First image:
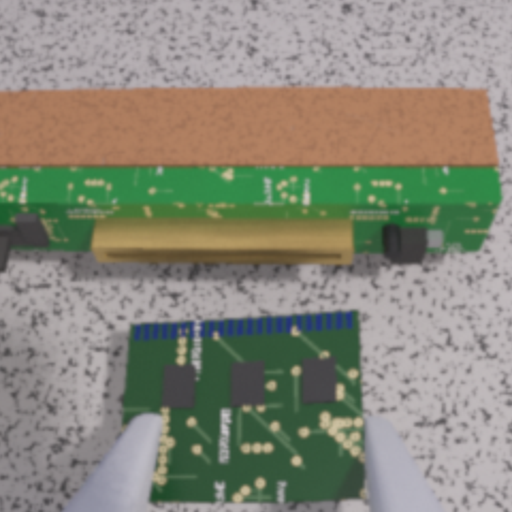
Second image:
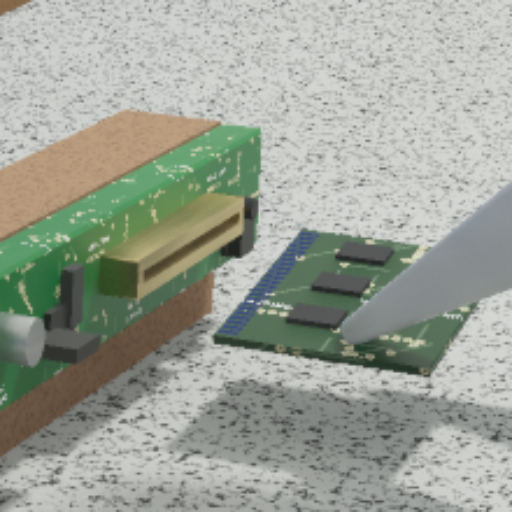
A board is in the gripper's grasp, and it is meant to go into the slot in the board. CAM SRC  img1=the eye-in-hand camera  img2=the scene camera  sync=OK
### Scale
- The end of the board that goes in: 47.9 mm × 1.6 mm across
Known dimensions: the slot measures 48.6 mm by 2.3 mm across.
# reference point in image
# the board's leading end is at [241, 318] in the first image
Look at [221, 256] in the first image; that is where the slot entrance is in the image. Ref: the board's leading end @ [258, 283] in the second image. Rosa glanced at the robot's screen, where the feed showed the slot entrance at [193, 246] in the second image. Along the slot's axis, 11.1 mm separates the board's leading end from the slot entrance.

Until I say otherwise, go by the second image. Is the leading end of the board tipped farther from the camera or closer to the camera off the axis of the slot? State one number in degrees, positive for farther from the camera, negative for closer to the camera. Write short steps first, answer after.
If it were straight, the board would be seen about 72° from end-on
It's seen about 73° from end-on
Its rear end leans 73 - 72 = 1° farther from the camera, so its leading end points closer to the camera
So: -1
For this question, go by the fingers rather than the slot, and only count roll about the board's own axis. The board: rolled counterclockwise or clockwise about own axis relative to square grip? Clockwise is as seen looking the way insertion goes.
counterclockwise
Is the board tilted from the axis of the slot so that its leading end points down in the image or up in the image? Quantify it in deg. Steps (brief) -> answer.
Leading end at [258, 283]
30 mm back along its center line: [424, 308]
If it were straight, that would be at [424, 308]
The difference has a component of 0.2 px up in the image
At about 5.87 px/mm, that's 0.2 / 5.87 = 0.0 mm
Its rear end leans asin(0.0 / 30) = 0° that way
So: 0°
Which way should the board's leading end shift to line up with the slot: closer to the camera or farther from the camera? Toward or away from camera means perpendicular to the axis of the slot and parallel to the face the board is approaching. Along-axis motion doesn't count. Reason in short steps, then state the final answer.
The second image: leading end at [258, 283], slot at [193, 246]
The first image: leading end at [241, 318], slot at [221, 256]
Let g be the gap along the axis, d the offset away from the second image's camera, and s the offset downward in the second image
s ≈ 4.8 mm
In the second image it looks 12.3 mm out along the axis: 0.95 g + 0.33 d = 12.3
In the first image it looks 4.7 mm across the axis (right is positive): 0.99 d - 0.16 s = 4.7
Solving: g = 11.0 mm, d = 5.5 mm
So: closer
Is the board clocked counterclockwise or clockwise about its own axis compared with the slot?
counterclockwise
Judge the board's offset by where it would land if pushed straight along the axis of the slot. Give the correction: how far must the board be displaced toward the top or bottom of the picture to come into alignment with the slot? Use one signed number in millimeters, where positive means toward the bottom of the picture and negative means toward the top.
-4.8 mm
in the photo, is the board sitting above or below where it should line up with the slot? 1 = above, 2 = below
2
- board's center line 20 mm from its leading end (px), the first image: [239, 413]
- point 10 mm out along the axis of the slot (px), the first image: [219, 301]
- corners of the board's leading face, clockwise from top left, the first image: [132, 322], [356, 308], [357, 311], [134, 325]
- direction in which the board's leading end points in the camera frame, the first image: [-0.01, -0.84, 0.54]
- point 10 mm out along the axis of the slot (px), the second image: [246, 254]
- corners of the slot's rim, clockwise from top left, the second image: [143, 271], [239, 211], [238, 223], [142, 284]
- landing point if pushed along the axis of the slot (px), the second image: [199, 275]
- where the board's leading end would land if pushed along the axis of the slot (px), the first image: [243, 269]
